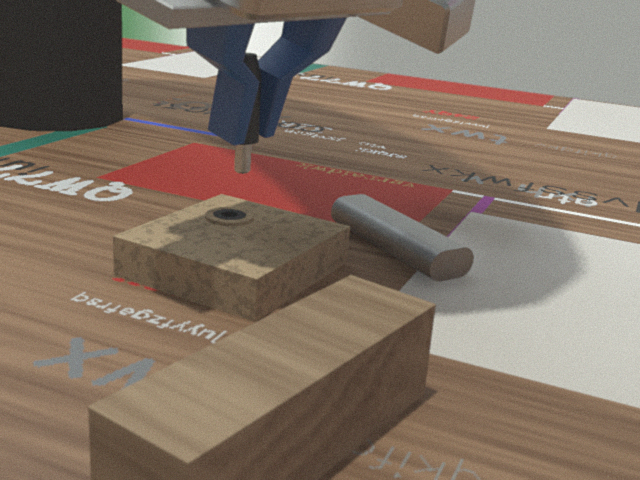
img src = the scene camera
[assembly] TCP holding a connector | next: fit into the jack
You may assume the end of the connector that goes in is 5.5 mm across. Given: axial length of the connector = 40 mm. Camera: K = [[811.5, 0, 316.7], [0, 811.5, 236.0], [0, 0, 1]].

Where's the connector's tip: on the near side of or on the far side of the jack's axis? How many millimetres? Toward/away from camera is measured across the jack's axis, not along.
far side, 1 mm
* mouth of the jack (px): [229, 214]
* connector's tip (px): [242, 172]
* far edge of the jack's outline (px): [229, 211]
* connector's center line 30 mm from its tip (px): [245, 84]
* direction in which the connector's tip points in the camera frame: [-0.07, 0.94, 0.35]
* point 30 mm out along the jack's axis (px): [232, 129]
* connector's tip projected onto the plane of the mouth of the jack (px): [240, 214]
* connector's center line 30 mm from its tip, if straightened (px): [245, 84]
